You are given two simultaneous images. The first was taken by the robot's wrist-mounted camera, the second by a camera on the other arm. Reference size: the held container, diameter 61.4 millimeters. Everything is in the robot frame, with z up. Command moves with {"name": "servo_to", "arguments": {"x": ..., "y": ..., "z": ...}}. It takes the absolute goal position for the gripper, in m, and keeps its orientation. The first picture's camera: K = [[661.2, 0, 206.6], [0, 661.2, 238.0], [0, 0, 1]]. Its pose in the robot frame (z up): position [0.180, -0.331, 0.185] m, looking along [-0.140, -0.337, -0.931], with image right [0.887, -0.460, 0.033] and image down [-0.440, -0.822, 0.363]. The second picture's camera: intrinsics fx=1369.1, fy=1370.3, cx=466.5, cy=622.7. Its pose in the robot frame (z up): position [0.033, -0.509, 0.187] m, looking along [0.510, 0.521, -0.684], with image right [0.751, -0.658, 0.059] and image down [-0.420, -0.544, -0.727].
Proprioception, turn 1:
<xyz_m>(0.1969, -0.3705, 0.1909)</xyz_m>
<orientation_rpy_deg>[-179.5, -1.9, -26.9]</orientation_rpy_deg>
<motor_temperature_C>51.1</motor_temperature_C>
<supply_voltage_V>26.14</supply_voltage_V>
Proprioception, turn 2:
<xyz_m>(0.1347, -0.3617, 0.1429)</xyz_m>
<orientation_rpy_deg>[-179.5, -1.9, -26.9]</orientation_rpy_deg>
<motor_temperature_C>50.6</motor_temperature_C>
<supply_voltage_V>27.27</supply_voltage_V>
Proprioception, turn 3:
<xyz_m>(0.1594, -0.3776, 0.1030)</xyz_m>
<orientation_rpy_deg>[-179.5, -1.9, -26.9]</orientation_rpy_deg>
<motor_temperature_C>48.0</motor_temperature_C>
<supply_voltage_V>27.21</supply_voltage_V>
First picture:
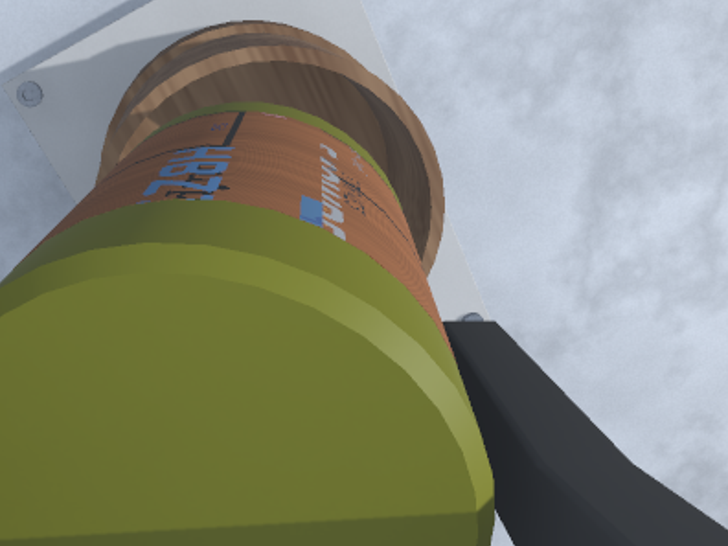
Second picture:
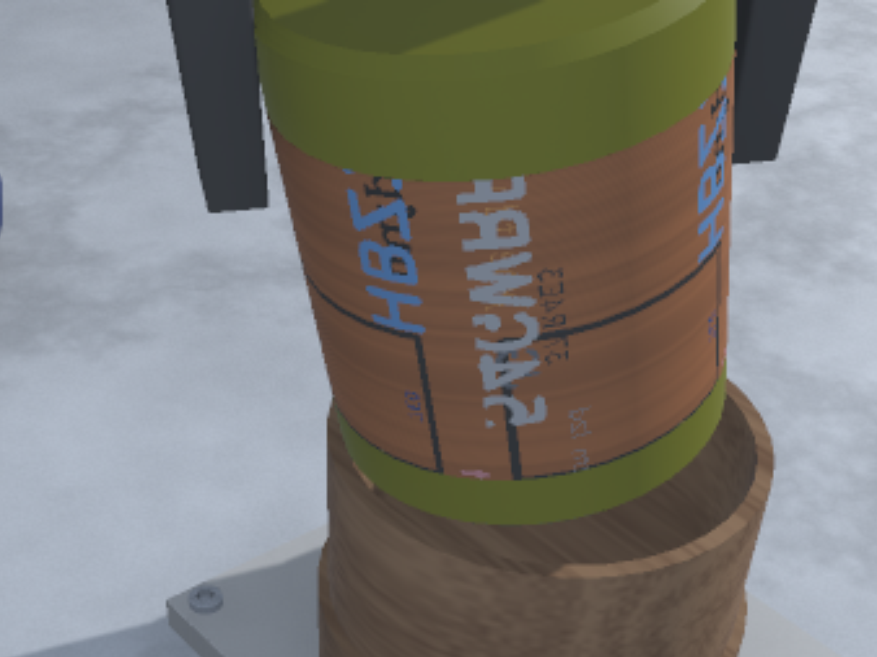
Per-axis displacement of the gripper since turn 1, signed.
(-0.0375, -0.0071, -0.0879)

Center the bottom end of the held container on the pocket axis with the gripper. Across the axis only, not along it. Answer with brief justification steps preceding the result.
Now at (0.1594, -0.3776, 0.1030)
Move by (0.0054, -0.0001, 0.0000)
x: 0.1594 + 0.0054 = 0.1648
y: -0.3776 - 0.0001 = -0.3777
z: 0.1030 + 0.0000 = 0.1030
So: {"name": "servo_to", "arguments": {"x": 0.1648, "y": -0.3777, "z": 0.1030}}

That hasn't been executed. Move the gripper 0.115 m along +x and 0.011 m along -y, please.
{"name": "servo_to", "arguments": {"x": 0.2744, "y": -0.3886, "z": 0.1030}}

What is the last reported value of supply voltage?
27.21 V
